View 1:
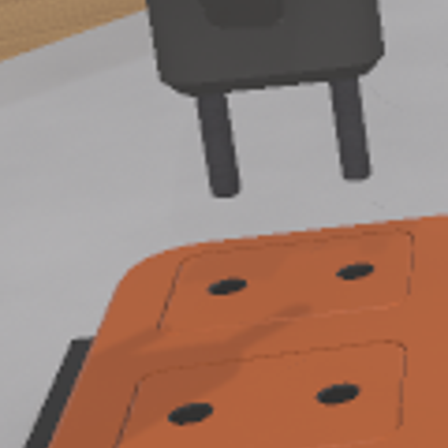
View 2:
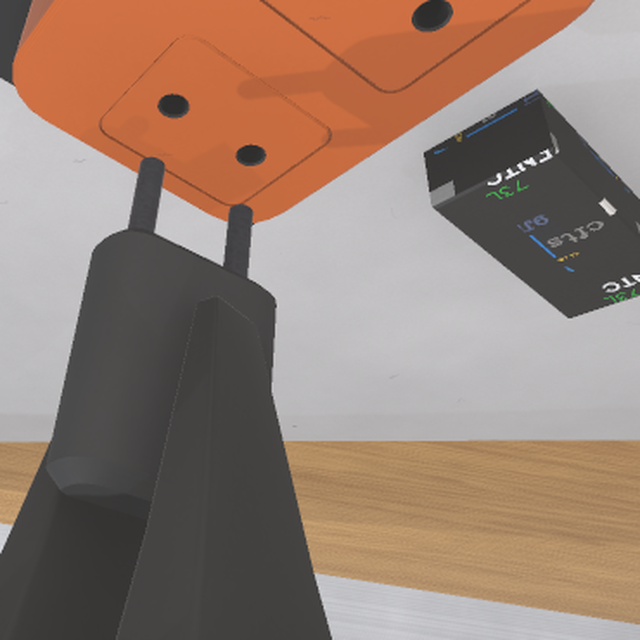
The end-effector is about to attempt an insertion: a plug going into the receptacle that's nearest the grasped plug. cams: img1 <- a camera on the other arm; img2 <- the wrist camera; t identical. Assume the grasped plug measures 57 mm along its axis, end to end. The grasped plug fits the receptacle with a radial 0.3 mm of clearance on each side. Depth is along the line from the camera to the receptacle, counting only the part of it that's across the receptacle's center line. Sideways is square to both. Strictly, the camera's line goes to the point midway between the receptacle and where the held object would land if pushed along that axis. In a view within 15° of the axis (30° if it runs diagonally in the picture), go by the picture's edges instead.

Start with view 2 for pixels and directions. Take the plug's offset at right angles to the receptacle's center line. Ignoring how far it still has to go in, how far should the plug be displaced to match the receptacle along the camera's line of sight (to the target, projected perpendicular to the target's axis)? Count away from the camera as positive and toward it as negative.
+1 mm
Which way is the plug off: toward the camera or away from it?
Toward the camera, 1 mm.
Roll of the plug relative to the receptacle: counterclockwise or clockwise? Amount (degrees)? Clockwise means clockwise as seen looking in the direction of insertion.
counterclockwise, 4°
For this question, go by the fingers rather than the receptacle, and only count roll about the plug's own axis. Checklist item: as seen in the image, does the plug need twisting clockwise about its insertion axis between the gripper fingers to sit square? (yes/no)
Yes
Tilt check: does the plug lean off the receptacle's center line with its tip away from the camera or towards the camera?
towards
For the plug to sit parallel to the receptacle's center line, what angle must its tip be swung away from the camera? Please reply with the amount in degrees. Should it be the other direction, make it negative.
3
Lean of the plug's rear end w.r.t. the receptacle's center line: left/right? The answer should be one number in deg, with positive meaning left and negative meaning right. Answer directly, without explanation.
2
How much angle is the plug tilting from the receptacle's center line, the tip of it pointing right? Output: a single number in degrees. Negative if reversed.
2
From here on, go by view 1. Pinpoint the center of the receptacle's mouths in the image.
(291, 279)
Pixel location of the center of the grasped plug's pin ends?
(292, 186)
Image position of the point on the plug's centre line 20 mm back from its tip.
(273, 60)
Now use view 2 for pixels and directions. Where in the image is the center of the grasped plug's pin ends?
(198, 187)
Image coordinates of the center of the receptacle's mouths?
(213, 131)
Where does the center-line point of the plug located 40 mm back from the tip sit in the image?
(170, 398)
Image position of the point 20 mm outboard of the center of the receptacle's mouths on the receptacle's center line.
(207, 213)
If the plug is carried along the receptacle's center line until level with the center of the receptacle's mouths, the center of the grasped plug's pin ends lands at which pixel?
(203, 125)
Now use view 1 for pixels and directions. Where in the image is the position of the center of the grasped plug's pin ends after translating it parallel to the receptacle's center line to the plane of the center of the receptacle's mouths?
(307, 276)
